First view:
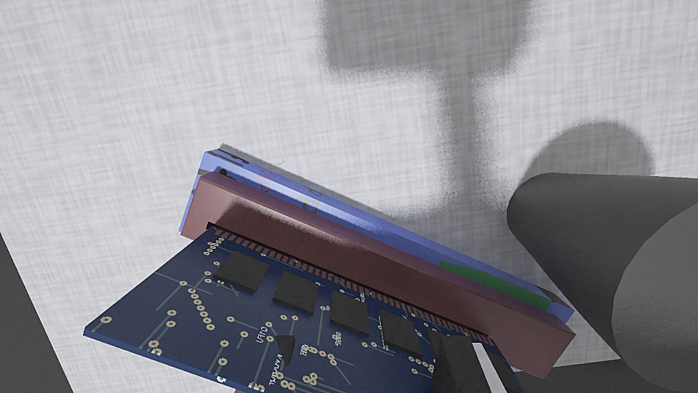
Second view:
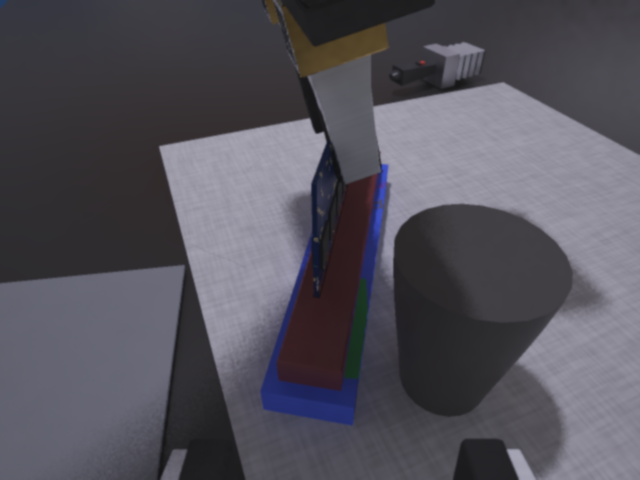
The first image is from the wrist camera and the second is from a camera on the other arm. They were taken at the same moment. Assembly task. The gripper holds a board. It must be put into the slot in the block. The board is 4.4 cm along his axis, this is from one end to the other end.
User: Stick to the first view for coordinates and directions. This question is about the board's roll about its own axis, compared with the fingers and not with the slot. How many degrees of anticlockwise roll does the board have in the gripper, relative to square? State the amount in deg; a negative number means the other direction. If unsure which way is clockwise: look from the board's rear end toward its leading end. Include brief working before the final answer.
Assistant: Across its leading end, its midline runs from [219, 231] to [484, 338]
Square in the fingers, that would run from [212, 287] to [504, 287]
So it's rolled about 24° clockwise
=> -24

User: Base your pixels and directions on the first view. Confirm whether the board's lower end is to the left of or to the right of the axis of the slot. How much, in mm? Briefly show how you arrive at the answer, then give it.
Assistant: Leading end at [358, 287], slot at [353, 284]
Gap along the axis ≈ 1.2 mm
Pushed straight in, it lands at [358, 285]
Its miss has a component of 4.2 px to the right
Scale that way ≈ 3.27 px/mm
Offset = 4.2 / 3.27 = 1.3 mm
=> right, 1.3 mm

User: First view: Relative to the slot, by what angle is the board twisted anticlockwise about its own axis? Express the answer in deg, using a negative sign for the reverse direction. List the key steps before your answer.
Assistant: Across its leading end, its midline runs from [219, 231] to [484, 338]
Matched to the slot, that would run from [219, 231] to [484, 338]
So it's rolled about 0°
=> 0

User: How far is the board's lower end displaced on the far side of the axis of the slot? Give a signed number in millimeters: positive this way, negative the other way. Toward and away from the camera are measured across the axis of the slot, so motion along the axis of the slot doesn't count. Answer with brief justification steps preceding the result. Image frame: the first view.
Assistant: The first view: leading end at [358, 287], slot at [353, 284]
The second view: leading end at [338, 212], slot at [338, 212]
Let g be the gap along the axis, d the offset away from the first view's camera, and s the offset to the right in the first view
s ≈ 1.3 mm
In the first view it looks 0.9 mm out along the axis: 0.5 g + 0.86 d - 0.01 s = 0.9
In the second view it looks 0.1 mm out along the axis: 0.79 g - 0.19 d - 0.58 s = 0.1
Solving: g = 1.2 mm, d = 0.4 mm
=> 0.4
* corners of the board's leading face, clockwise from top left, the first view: [220, 228], [486, 336], [483, 340], [218, 233]
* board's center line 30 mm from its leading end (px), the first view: [362, 364]
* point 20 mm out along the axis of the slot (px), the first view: [355, 327]
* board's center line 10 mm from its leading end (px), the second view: [339, 191]
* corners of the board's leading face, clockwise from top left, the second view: [351, 157], [354, 157], [320, 292], [315, 291]
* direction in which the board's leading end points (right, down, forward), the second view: [0.01, 0.76, 0.65]
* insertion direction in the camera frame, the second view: [0.01, 0.76, 0.65]
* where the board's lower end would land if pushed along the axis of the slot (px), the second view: [338, 214]

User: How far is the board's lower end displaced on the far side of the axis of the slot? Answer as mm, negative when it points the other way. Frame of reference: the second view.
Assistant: -1.3

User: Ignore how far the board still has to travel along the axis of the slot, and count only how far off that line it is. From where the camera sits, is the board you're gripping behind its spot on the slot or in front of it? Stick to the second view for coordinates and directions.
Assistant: In front
